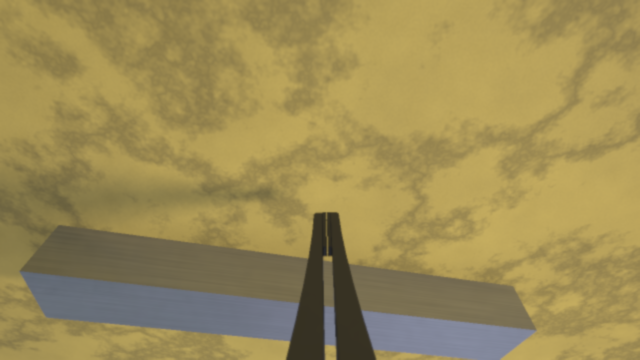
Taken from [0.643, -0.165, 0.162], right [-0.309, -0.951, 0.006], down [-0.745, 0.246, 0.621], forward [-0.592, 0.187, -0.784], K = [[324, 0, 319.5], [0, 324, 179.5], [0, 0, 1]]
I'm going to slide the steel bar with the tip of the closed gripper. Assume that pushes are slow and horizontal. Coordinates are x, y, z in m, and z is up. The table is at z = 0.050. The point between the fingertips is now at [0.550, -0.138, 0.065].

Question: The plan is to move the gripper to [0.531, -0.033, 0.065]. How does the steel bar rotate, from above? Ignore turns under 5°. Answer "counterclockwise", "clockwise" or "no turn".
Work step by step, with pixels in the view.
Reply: The push goes from [326, 216] to [141, 288].
In the view, it goes mostly left.
The center of mass is at [300, 300].
The push's line passes above the center of mass.
Pushing left, above the center of mass, turns it counterclockwise.
Answer: counterclockwise
